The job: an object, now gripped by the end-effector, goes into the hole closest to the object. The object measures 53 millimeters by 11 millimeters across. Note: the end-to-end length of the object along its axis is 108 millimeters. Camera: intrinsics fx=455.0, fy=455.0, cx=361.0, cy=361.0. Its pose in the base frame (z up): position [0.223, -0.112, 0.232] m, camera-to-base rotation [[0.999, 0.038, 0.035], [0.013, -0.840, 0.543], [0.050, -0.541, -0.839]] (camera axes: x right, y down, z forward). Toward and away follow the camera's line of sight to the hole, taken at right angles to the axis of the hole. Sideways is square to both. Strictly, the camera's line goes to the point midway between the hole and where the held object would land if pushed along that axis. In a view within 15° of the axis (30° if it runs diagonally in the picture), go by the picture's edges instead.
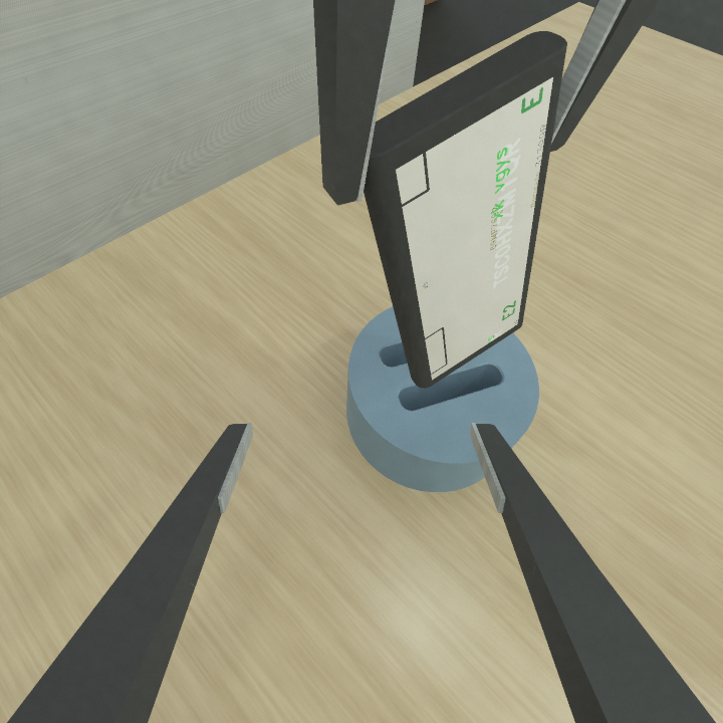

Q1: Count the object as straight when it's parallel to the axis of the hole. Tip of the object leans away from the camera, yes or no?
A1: Yes
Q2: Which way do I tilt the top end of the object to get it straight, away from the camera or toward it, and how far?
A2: Away from the camera, 9 degrees
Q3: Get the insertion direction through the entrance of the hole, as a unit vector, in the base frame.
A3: [0.00, 0.00, -1.00]
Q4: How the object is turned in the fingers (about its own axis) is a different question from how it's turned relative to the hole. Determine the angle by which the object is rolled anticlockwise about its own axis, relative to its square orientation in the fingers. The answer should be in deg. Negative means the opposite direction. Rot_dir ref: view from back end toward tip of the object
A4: -1
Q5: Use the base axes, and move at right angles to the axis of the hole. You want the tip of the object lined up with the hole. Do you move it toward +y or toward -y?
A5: +y
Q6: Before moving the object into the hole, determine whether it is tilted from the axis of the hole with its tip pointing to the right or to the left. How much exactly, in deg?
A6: 12° right
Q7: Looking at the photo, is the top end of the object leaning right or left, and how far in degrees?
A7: Left, 12°
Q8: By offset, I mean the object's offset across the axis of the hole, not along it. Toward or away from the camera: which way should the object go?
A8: Away from the camera
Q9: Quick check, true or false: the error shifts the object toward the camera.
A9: True
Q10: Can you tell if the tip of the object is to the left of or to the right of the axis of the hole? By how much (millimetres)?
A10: 0.3 mm left
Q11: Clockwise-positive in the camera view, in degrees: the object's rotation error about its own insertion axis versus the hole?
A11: -11°
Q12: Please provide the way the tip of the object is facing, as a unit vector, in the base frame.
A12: [0.26, 0.05, -0.96]
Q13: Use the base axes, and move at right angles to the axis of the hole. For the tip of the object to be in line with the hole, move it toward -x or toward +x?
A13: +x
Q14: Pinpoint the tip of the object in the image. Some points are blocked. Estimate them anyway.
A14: x=466, y=348
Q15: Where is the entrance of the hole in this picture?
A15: x=451, y=385
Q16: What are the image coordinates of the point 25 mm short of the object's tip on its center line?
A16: x=466, y=314
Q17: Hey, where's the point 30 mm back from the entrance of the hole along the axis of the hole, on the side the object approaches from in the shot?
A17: x=466, y=351
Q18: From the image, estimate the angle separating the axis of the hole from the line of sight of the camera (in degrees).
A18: 33
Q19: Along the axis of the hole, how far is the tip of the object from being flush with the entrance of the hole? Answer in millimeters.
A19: 35.8 mm
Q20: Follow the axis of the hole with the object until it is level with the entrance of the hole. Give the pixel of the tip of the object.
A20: x=448, y=390
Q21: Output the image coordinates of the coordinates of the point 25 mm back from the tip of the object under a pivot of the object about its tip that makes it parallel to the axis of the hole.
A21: x=483, y=310
